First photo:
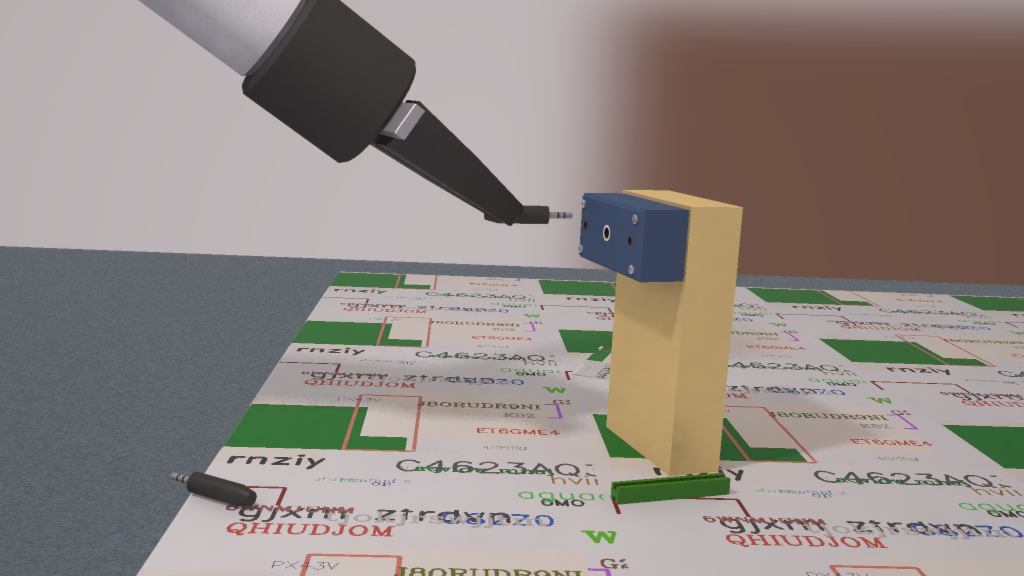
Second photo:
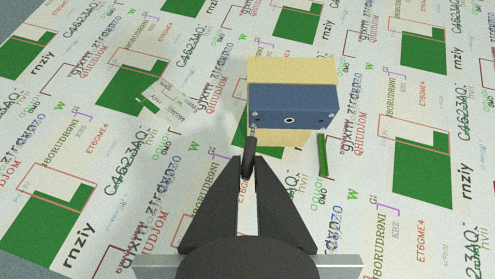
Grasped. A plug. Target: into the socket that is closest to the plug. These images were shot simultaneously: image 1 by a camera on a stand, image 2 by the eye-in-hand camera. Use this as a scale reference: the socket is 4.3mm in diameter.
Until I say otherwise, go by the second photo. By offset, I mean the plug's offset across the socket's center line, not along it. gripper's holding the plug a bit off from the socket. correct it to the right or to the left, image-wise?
to the right
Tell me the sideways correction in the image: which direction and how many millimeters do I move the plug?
Right, 3 mm
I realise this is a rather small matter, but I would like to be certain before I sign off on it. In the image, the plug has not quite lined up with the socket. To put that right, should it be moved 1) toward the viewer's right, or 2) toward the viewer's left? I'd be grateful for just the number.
1
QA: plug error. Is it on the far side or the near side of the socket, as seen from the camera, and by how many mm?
Near side, 5 mm
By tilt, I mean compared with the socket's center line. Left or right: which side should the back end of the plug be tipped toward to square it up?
Right
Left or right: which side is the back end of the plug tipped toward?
Left
